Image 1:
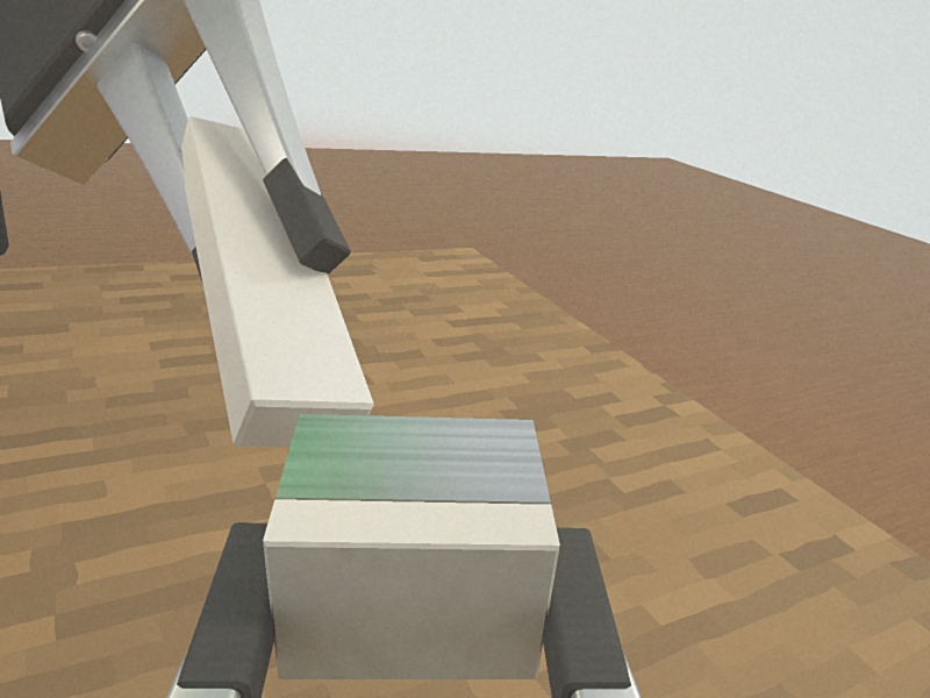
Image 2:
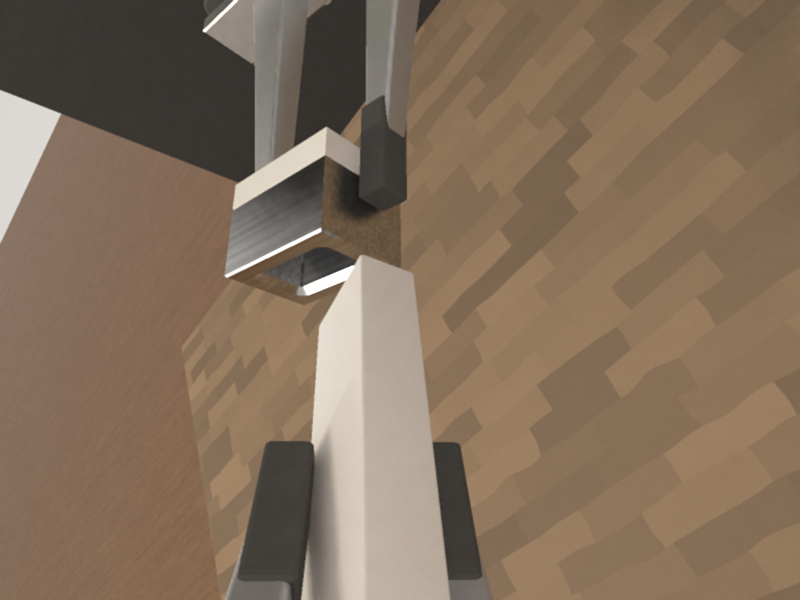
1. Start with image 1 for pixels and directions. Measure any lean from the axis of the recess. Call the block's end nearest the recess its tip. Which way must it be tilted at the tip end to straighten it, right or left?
left
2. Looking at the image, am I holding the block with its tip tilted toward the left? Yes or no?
No
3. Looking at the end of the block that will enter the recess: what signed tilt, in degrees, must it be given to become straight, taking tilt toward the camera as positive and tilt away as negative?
16°
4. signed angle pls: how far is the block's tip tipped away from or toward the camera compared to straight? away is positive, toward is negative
+16°
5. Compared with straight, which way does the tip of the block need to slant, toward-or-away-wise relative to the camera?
Toward the camera
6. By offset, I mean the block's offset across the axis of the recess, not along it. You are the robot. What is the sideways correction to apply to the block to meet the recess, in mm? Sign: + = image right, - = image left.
+17.1 mm
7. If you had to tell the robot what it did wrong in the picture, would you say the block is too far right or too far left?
I'd say it's too far left.
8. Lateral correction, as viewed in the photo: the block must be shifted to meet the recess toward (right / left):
Right
